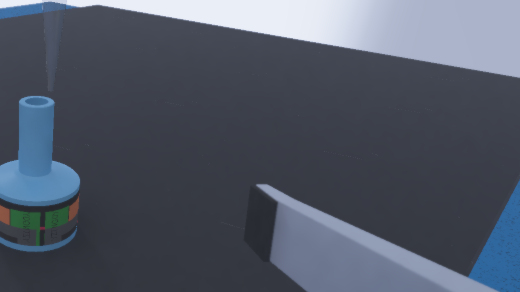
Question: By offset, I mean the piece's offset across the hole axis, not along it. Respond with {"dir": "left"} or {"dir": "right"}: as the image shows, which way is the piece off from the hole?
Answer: {"dir": "right"}

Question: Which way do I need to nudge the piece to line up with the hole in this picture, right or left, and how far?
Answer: Left, 6.2 mm

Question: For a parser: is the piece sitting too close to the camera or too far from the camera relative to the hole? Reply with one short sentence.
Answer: It is too close to the camera.

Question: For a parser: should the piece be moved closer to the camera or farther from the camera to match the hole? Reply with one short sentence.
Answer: It should be moved farther from the camera.

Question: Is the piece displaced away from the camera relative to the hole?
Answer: No
